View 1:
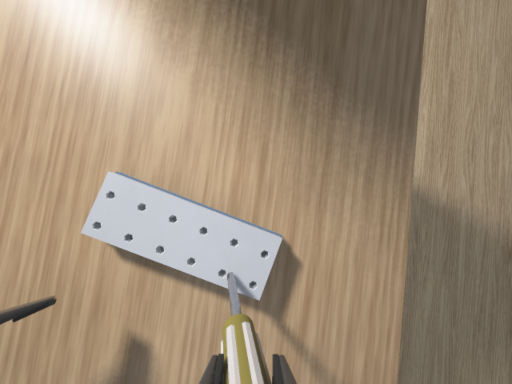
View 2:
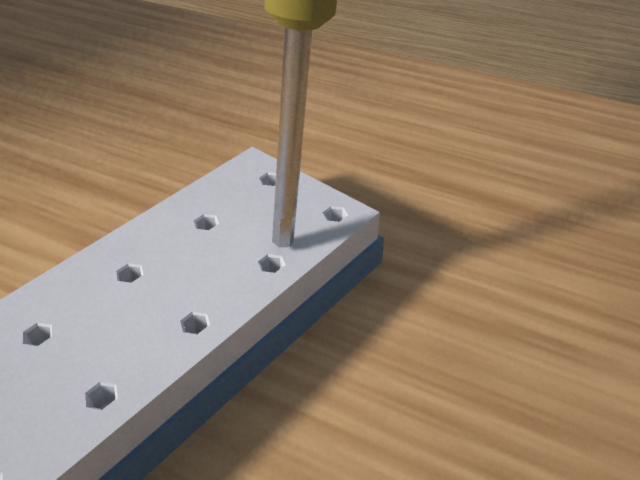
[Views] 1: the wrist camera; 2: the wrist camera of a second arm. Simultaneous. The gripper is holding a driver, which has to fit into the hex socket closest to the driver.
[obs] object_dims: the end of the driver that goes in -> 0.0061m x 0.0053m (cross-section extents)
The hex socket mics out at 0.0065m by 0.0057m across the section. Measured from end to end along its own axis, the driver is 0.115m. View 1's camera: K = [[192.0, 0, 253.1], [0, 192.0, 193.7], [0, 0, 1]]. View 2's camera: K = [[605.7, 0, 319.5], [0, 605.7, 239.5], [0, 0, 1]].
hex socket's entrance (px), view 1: (222, 273)
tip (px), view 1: (230, 275)
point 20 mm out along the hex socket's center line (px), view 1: (219, 283)
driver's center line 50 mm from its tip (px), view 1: (235, 312)
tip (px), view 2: (282, 242)
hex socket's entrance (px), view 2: (271, 263)
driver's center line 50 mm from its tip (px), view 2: (295, 68)
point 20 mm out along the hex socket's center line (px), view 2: (266, 206)
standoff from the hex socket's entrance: 1.9 mm
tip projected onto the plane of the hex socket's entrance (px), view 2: (283, 247)
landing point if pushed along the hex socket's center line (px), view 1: (230, 274)

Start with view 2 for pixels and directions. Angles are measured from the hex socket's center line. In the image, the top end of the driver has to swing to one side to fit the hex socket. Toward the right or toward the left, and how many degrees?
Toward the left, 7°

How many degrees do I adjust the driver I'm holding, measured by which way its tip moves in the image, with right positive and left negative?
7°

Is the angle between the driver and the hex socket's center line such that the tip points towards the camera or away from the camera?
towards

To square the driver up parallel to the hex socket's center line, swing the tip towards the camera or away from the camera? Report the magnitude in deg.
away, 5°

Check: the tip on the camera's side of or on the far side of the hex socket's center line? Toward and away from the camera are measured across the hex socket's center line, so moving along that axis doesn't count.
far side

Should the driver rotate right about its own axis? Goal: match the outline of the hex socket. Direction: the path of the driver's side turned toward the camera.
no

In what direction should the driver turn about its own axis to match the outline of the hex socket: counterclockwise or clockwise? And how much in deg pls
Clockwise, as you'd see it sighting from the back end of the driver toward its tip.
clockwise, 20°

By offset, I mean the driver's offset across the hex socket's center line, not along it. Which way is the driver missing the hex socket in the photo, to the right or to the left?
It's missing it to the right.

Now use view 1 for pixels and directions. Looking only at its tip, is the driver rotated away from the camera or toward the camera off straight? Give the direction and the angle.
Toward the camera, 2°

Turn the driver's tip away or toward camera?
away
